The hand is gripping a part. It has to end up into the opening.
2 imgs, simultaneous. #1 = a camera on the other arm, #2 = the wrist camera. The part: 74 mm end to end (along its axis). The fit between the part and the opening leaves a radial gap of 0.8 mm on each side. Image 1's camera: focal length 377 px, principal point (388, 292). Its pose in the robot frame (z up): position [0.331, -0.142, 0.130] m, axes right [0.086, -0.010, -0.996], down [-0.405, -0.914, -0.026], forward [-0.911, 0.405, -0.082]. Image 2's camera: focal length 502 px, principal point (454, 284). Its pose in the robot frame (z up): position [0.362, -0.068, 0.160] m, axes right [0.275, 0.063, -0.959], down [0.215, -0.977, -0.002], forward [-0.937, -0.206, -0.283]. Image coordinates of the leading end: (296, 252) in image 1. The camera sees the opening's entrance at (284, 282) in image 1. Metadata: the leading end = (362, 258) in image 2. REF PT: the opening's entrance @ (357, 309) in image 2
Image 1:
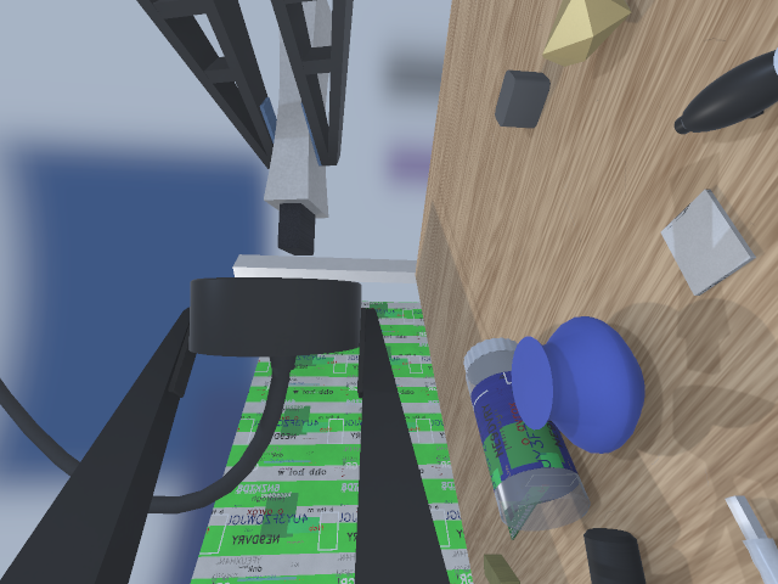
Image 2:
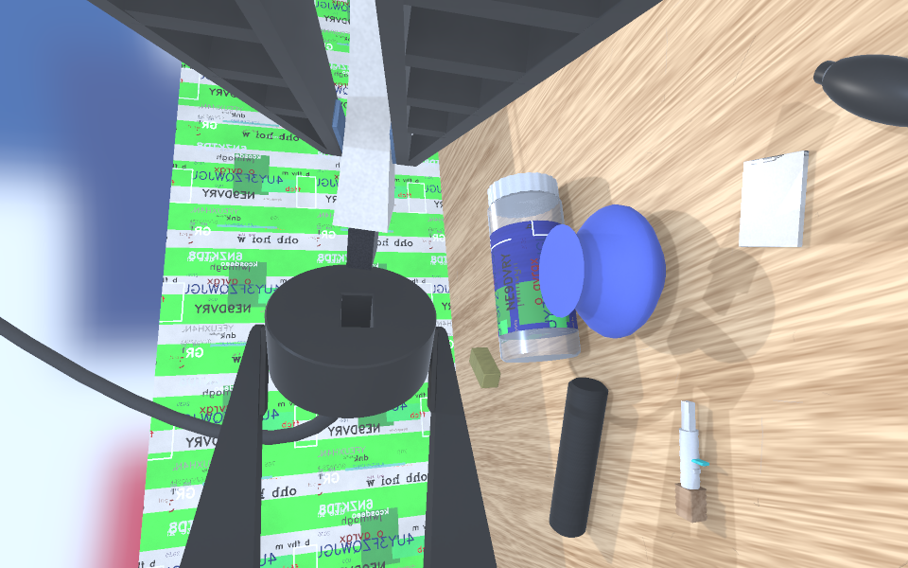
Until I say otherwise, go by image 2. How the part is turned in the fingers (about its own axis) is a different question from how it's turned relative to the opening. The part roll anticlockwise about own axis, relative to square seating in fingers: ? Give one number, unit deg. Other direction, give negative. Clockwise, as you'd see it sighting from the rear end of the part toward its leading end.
0

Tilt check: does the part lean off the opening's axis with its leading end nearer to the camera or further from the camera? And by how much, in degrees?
Nearer, 3°

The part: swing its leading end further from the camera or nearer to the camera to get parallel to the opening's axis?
Further

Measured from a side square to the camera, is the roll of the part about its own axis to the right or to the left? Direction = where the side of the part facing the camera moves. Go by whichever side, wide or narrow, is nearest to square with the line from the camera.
Left

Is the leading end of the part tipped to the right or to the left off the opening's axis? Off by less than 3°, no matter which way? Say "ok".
ok

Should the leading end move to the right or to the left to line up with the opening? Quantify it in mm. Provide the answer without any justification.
Left, 1 mm

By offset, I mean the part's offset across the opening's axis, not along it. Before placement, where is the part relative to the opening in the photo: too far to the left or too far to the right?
It's too far to the right.

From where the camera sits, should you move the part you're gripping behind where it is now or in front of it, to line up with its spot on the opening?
In front

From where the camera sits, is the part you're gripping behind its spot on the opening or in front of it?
Behind

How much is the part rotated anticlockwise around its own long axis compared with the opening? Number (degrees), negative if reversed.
-9

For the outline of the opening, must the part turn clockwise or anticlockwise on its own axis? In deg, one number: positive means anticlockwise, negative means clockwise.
+9
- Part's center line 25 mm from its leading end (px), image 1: (300, 165)
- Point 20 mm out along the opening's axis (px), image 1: (284, 204)
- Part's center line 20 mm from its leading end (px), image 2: (367, 182)
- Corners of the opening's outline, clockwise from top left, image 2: (341, 293), (372, 294), (373, 326), (340, 325)
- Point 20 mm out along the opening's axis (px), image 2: (360, 237)
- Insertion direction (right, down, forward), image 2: [-0.14, 0.82, 0.55]
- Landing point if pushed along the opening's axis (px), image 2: (360, 288)
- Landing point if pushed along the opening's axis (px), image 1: (296, 284)
